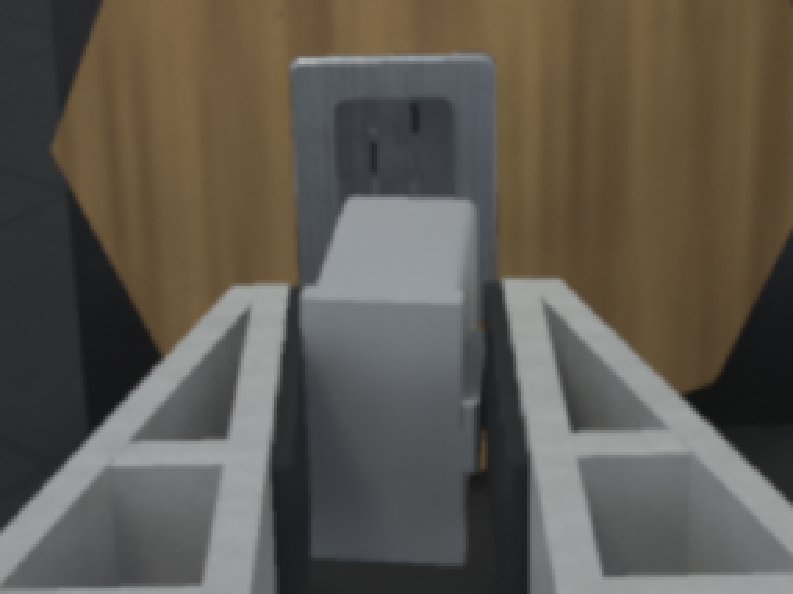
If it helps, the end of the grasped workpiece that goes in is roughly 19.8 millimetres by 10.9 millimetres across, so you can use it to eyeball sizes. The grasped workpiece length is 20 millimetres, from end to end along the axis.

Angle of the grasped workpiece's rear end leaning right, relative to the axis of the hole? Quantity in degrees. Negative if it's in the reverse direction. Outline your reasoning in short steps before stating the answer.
Leading end at [412, 305]
10 mm back along its center line: [398, 365]
If it were straight, that would be at [414, 367]
The difference has a component of 15.8 px left
At about 12.83 px/mm, that's 15.8 / 12.83 = 1.2 mm
Its rear end leans asin(1.2 / 10) = 7° that way, so its leading end points right
Answer: -7
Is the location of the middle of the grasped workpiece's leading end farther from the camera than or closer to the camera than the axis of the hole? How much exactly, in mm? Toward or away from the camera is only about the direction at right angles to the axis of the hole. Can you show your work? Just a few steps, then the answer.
Leading end at [412, 305], hole at [395, 195]
Gap along the axis ≈ 25.7 mm
Pushed straight in, it lands at [407, 179]
Its miss has a component of 15.5 px closer to the camera
Scale that way ≈ 9.3 px/mm
Offset = 15.5 / 9.3 = 1.7 mm
Answer: Closer, 1.7 mm
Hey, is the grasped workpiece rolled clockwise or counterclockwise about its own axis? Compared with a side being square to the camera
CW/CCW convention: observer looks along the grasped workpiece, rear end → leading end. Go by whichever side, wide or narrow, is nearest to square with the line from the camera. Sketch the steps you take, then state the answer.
Across its leading end, its midline runs from [347, 303] to [477, 307]
Square to the camera, that would run from [348, 290] to [475, 320]
So it's rolled about 12° counterclockwise
Answer: Counterclockwise
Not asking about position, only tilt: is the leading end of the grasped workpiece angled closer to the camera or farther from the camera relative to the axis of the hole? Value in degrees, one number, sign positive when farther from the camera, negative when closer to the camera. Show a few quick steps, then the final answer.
If it were straight, the grasped workpiece would be seen about 28° from end-on
It's seen about 28° from end-on
Its rear end leans 28 - 28 = 0°
Answer: 0
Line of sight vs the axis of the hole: 25°
